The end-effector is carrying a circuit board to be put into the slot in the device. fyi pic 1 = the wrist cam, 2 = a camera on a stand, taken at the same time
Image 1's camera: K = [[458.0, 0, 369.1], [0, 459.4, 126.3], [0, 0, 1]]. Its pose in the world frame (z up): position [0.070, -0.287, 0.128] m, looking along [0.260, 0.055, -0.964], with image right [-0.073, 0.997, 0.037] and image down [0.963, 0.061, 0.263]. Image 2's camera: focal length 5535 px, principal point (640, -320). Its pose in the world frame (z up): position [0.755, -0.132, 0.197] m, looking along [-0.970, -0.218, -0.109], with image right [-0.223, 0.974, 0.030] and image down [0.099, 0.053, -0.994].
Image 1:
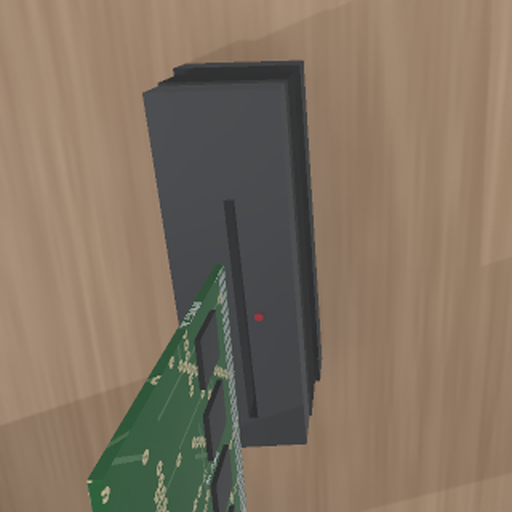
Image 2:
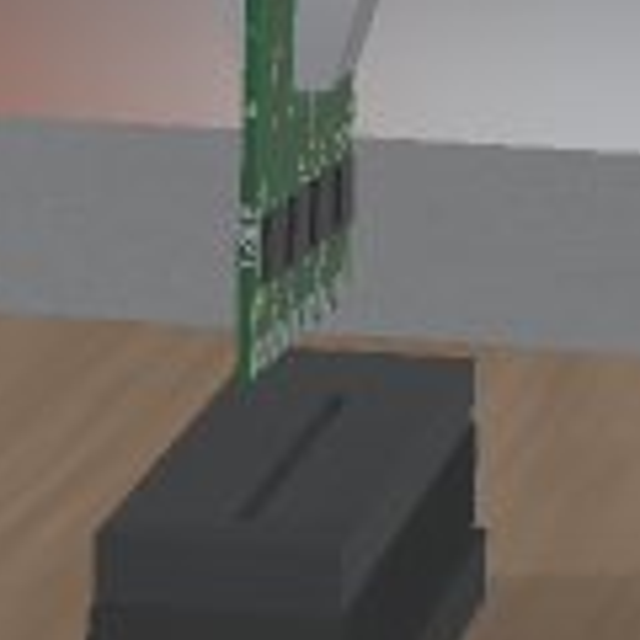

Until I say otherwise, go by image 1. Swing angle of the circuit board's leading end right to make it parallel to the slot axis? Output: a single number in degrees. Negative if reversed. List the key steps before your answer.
Leading end at (232, 394)
20 mm back along its center line: (200, 488)
If it were straight, that would be at (202, 494)
The difference has a component of 3.2 px left
At about 6.12 px/mm, that's 3.2 / 6.12 = 0.5 mm
Its rear end leans asin(0.5 / 20) = 1° that way, so its leading end points right
=> -1
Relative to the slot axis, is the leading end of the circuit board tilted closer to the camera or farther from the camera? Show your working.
If it were straight, the circuit board would be seen about 47° from end-on
It's seen about 44° from end-on
Its rear end leans 47 - 44 = 3° closer to the camera, so its leading end points farther from the camera
=> farther
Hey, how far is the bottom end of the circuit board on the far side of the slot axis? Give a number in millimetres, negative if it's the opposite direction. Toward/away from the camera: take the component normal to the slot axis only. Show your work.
Image 1: leading end at (232, 394), slot at (242, 317)
Image 2: leading end at (294, 337), slot at (294, 455)
Let g be the gap along the axis, d the offset away from image 1's camera, and s the offset to the right in image 1
s ≈ 3.2 mm
In image 1 it looks 14.3 mm out along the axis: 0.63 g + 0.77 d - 0.02 s = 14.3
In image 2 it looks 13.4 mm out along the axis: 0.97 g - 0.21 d - 0.13 s = 13.4
Solving: g = 15.5 mm, d = 5.9 mm
=> 5.9
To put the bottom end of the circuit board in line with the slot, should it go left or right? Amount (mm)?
3.2 mm left
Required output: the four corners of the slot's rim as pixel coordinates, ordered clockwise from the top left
(223, 201), (234, 200), (258, 417), (248, 417)
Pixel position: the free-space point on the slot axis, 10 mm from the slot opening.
(231, 347)
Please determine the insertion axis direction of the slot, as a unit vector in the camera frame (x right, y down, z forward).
[-0.04, -0.26, 0.96]
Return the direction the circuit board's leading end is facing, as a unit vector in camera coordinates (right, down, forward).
[-0.03, -0.21, 0.98]
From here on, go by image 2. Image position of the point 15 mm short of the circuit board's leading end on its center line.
(298, 209)
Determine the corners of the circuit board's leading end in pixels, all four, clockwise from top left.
(237, 379), (334, 298), (347, 299), (251, 380)
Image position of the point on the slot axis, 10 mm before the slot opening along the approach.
(296, 371)
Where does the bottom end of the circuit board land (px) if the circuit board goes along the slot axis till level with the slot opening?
(291, 469)
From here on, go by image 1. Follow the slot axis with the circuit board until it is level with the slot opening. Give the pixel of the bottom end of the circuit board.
(248, 340)
